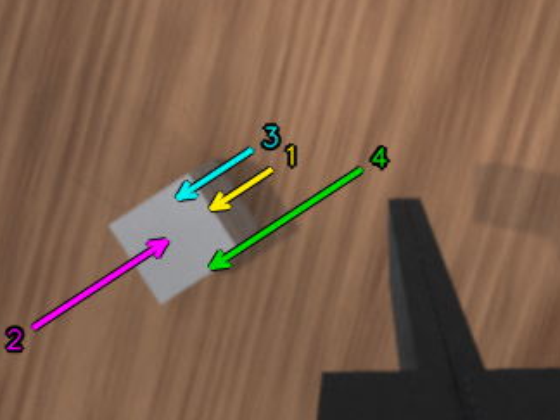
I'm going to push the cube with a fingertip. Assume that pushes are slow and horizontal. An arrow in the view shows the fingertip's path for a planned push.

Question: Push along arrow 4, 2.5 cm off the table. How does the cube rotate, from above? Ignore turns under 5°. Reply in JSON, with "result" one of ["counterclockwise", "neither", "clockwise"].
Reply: {"result": "clockwise"}

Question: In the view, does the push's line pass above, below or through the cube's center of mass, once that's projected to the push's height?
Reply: Below it

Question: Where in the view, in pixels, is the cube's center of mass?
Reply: [190, 225]

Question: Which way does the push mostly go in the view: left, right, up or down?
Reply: left

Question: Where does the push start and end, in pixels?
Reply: From [359, 170] to [212, 266]
